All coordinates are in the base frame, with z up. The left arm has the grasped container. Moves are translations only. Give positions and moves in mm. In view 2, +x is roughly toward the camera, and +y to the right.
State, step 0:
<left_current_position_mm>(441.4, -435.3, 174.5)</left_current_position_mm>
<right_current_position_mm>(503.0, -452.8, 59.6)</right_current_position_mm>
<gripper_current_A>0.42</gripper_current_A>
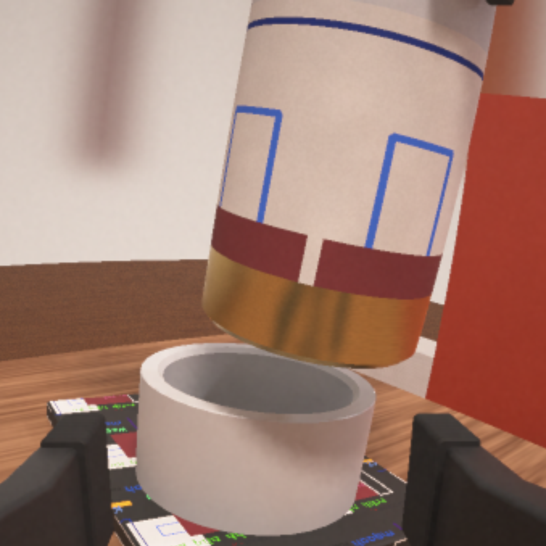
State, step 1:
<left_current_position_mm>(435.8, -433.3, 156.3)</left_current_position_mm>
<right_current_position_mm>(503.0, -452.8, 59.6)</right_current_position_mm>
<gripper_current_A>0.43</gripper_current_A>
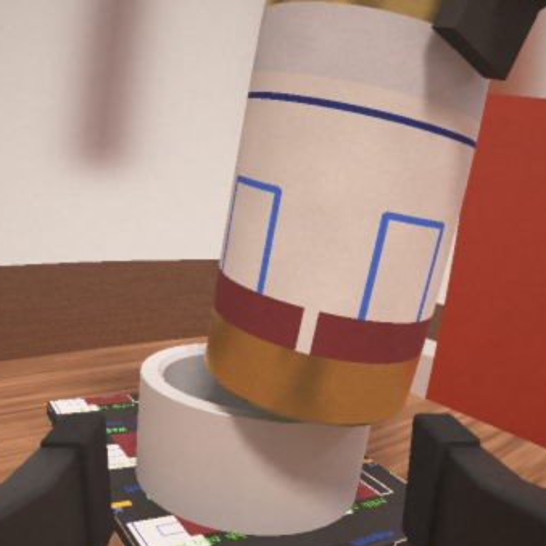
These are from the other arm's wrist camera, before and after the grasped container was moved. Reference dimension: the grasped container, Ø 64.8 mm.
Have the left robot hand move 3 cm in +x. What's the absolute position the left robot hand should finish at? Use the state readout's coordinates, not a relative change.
(465.8, -433.3, 156.3)
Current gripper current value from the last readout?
0.43 A
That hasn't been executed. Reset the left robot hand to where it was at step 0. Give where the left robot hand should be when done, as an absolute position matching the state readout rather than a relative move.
(441.4, -435.3, 174.5)
